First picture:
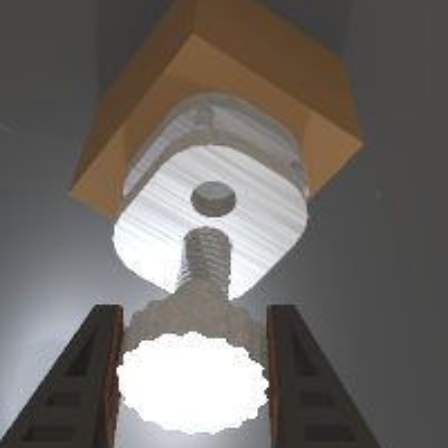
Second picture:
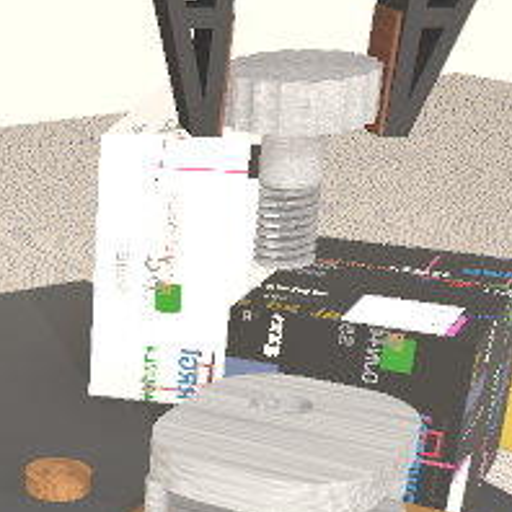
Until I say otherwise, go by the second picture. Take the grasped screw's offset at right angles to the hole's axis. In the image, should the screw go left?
No
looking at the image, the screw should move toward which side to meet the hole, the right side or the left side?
the right side
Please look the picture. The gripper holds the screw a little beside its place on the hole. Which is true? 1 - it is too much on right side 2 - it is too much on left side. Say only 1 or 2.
2
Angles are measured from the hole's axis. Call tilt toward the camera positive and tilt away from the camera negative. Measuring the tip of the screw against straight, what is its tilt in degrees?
-3°
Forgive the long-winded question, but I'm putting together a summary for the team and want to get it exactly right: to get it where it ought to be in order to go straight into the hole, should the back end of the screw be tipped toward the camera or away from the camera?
Away
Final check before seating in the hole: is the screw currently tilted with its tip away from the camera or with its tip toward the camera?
It is tilted with its tip 3° away from the camera.
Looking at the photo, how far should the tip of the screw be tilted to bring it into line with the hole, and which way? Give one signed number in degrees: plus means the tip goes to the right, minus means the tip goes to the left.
-2°
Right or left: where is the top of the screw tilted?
left
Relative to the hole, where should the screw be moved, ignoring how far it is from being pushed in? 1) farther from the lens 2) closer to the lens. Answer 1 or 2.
2
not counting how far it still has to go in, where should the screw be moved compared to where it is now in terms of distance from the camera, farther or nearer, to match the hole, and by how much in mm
nearer, 7.8 mm
